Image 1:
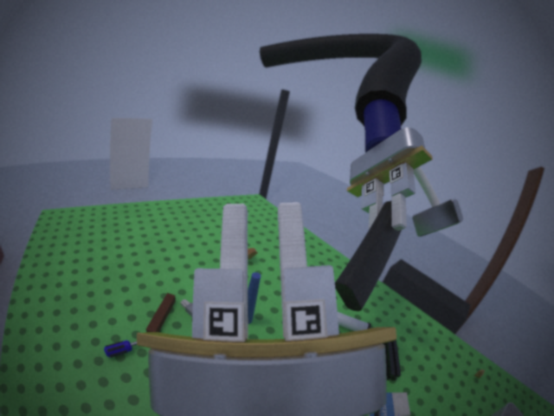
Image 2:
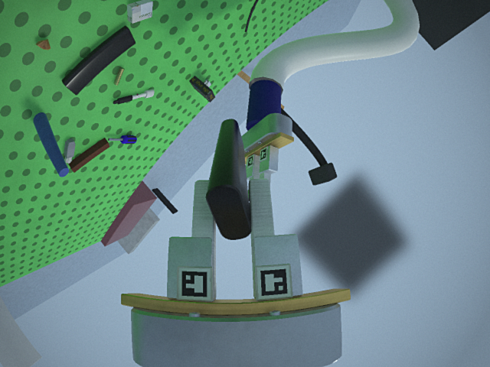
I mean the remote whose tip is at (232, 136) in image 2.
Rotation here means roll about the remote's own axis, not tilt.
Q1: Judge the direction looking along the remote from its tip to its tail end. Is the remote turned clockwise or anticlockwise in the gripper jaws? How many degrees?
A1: Clockwise, 13°
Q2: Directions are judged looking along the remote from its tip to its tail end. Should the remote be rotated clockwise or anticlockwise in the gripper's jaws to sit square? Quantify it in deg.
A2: Anticlockwise, 13°
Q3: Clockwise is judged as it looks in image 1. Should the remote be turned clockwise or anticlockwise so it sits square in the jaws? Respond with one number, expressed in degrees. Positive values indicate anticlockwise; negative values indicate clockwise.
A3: 13
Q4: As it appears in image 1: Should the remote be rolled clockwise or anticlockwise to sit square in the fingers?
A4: Anticlockwise
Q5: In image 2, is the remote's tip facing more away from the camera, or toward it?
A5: Away
